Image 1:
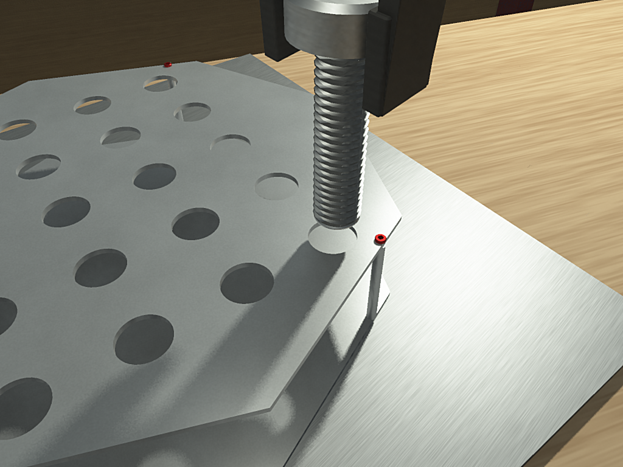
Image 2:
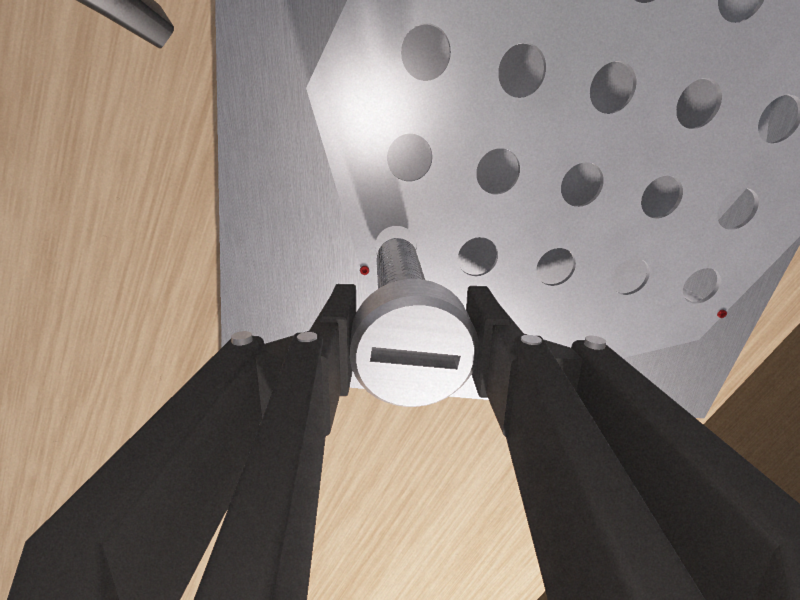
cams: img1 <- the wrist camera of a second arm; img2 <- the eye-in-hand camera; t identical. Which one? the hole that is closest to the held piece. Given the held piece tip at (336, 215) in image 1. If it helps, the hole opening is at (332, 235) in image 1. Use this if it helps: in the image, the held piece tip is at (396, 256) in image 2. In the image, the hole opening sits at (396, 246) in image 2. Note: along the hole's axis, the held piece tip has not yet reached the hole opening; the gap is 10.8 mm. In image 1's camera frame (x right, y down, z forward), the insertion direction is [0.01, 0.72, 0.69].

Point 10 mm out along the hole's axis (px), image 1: (333, 218)
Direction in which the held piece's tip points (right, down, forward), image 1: [0.00, 0.73, 0.68]
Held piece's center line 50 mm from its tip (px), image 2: (404, 300)
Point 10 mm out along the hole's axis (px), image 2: (397, 252)
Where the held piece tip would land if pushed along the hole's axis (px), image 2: (395, 250)
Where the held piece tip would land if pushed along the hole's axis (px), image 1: (336, 233)
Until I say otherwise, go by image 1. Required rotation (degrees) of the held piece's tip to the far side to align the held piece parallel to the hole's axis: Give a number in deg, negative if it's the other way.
1
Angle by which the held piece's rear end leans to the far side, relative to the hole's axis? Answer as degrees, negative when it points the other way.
1
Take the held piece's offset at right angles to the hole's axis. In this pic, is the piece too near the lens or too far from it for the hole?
Too far
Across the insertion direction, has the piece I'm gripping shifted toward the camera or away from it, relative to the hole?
It has shifted away from the camera.
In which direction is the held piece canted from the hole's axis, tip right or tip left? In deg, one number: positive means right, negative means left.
-1
